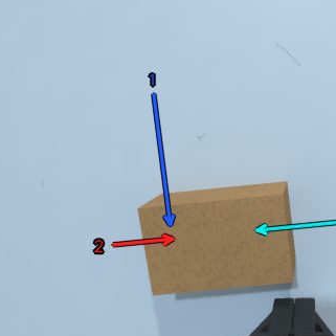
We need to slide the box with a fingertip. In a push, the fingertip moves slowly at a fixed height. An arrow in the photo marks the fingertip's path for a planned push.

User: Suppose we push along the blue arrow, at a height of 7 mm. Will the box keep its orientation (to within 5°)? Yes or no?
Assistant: No
